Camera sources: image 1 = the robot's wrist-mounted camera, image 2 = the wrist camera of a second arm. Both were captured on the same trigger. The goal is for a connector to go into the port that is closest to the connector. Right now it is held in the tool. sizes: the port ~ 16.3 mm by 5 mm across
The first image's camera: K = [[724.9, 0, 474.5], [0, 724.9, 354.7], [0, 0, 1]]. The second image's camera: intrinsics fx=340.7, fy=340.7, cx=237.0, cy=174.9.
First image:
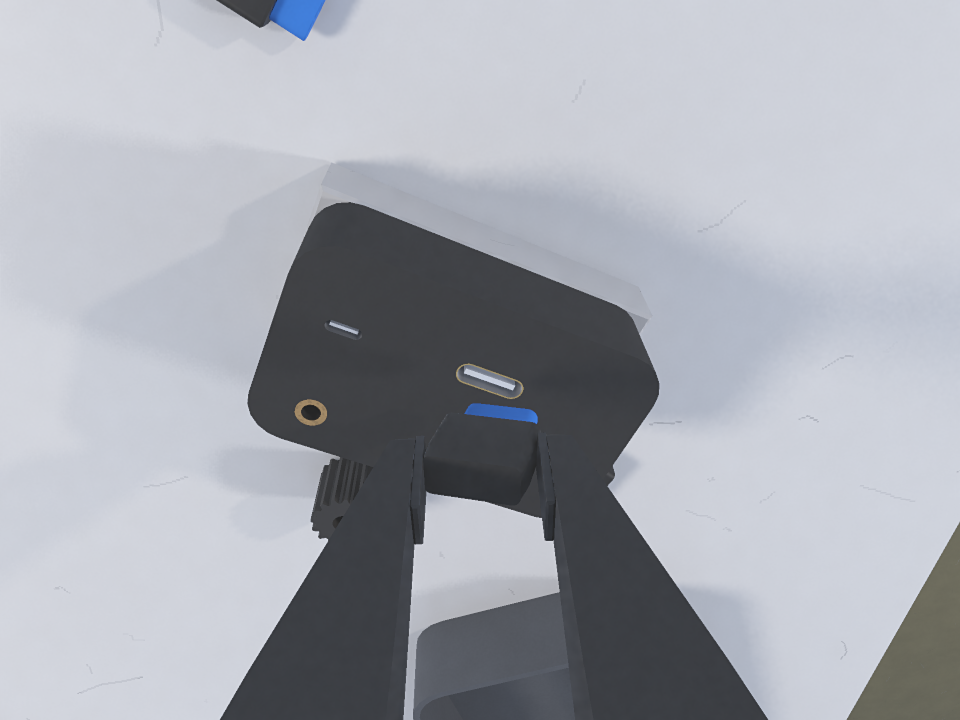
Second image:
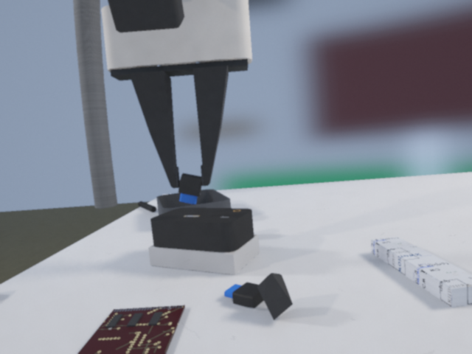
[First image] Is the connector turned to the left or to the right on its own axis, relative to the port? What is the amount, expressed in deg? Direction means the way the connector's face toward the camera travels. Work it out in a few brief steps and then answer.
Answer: Across its tip, its midline runs from (467, 411) to (537, 419)
Matched to the port, that would run from (470, 398) to (533, 432)
So it's rolled about 25° to the left
Answer: left, 25°

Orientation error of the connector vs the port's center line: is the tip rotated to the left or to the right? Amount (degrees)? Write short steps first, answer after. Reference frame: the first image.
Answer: Tip at (502, 415)
20 mm back along its center line: (479, 462)
If it were straight, that would be at (507, 475)
The difference has a component of 27.3 px to the left
At about 5.09 px/mm, that's 27.3 / 5.09 = 5.4 mm
Its rear end leans asin(5.4 / 20) = 16° that way, so its tip points to the right
Answer: right, 16°

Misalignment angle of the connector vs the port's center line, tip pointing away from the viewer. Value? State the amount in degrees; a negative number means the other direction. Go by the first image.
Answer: 9

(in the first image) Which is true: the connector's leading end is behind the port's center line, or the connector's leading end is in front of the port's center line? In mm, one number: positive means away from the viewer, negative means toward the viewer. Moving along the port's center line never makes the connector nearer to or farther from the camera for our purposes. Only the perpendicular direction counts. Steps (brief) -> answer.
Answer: The first image: tip at (502, 415), port at (489, 381)
The second image: tip at (187, 202), port at (191, 216)
Let g be the gap along the axis, d the offset away from the first image's camera, and s the offset to the right in the first image
s ≈ 2.1 mm
In the first image it looks 7.6 mm out along the axis: 0.56 g + 0.83 d - 0.01 s = 7.6
In the second image it looks 13.4 mm out along the axis: 0.98 g + 0.21 d + 0.02 s = 13.4
Solving: g = 13.6 mm, d = 0.0 mm
Answer: 0.0

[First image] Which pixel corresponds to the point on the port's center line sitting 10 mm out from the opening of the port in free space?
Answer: (491, 406)

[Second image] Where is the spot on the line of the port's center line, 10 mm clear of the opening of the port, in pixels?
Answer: (190, 205)

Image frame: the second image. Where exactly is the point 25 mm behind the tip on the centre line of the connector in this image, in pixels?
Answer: (191, 177)

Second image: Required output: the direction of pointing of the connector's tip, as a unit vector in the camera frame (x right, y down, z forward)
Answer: [-0.19, 0.95, 0.25]

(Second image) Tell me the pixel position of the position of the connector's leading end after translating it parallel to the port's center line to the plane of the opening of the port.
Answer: (189, 216)

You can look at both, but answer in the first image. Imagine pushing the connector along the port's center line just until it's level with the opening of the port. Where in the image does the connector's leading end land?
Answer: (498, 380)

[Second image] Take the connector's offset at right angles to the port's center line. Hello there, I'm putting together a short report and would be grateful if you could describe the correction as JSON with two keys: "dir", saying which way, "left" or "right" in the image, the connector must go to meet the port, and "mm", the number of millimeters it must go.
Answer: {"dir": "right", "mm": 2.1}

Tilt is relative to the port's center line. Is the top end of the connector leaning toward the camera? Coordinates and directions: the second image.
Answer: Yes
